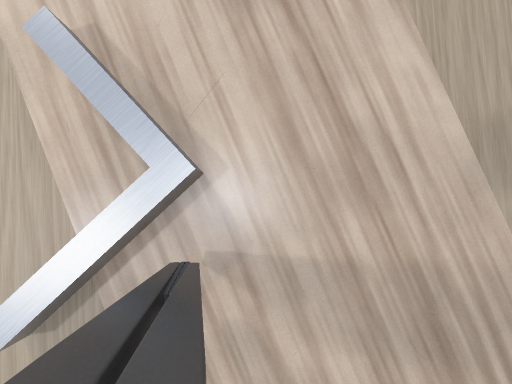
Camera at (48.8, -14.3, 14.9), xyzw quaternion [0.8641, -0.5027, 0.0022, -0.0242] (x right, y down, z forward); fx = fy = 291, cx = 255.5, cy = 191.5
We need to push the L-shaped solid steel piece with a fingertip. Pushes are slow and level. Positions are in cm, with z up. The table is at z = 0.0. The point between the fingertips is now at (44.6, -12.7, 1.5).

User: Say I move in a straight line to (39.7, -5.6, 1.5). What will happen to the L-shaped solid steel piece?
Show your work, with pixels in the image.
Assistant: The push goes from (186, 267) to (0, 283).
In the image, it goes mostly left.
The center of mass is at (101, 179). Projected to the push's height, it's at (95, 178).
The push's line passes below the center of mass.
Pushing left, below the center of mass, turns it clockwise.
Answer: It slides, and turns clockwise by about 20° (seen from above).

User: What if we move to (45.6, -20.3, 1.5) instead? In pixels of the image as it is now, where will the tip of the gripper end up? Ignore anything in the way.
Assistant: (341, 331)
